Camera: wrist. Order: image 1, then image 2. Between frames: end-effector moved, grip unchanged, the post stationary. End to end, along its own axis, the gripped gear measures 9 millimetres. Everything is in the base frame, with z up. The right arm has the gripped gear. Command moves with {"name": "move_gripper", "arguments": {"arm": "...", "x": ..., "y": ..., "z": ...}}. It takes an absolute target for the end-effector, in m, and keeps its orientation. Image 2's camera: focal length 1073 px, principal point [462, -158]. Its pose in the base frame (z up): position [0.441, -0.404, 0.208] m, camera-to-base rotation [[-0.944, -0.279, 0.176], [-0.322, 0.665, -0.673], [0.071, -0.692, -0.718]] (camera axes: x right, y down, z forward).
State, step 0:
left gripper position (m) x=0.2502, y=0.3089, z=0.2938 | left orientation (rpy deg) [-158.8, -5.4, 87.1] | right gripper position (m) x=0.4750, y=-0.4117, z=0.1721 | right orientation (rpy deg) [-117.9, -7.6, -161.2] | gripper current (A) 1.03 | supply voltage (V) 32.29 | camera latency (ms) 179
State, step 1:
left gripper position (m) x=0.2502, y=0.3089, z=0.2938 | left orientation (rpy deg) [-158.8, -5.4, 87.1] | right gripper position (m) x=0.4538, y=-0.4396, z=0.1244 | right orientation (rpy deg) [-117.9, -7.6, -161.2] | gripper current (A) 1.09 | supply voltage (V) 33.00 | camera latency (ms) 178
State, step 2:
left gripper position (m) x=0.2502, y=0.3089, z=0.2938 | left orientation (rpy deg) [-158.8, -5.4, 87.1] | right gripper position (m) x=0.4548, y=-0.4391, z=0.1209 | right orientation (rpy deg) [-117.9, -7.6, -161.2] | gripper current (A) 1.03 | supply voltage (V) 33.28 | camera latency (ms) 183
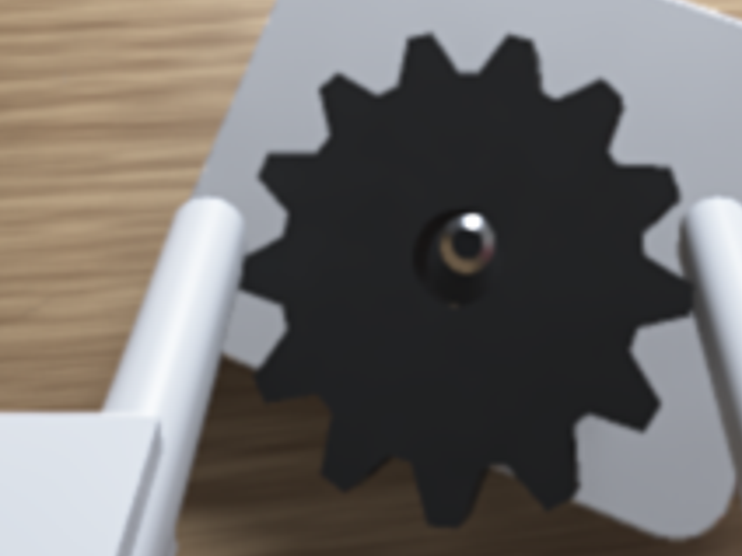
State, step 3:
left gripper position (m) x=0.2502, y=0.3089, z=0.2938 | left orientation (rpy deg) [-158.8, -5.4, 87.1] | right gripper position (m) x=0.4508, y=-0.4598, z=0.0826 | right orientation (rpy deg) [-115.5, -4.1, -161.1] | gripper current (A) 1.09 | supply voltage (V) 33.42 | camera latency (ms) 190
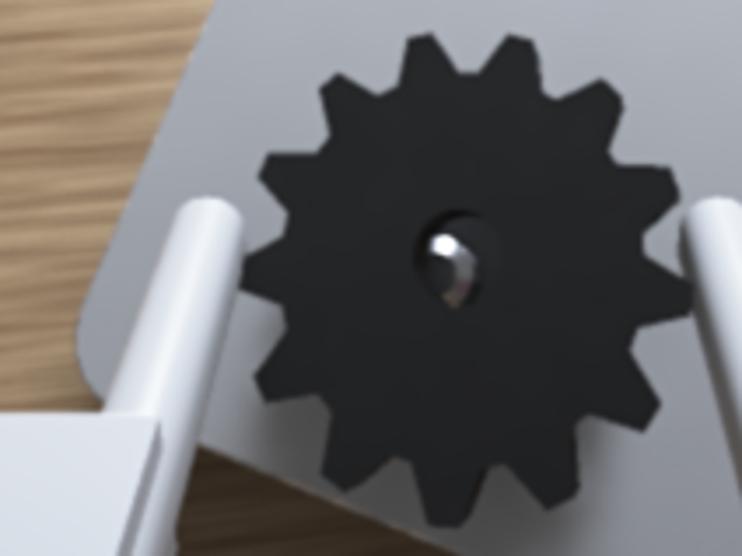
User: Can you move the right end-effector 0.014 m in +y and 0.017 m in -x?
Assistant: {"name": "move_gripper", "arguments": {"arm": "right", "x": 0.4338, "y": -0.4458, "z": 0.0826}}
